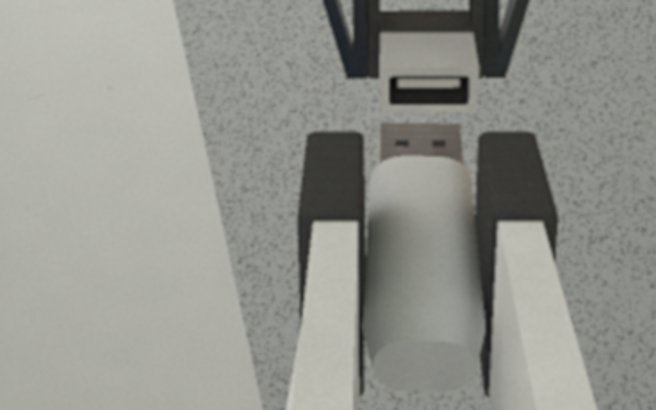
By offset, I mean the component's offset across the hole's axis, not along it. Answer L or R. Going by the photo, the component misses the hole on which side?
L

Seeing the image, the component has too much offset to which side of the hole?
The left

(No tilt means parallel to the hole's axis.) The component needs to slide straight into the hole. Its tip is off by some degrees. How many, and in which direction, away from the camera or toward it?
2 degrees, toward the camera.

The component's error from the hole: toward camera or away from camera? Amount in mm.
Away from camera, 1 mm.

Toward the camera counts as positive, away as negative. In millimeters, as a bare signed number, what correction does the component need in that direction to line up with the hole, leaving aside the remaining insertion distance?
1
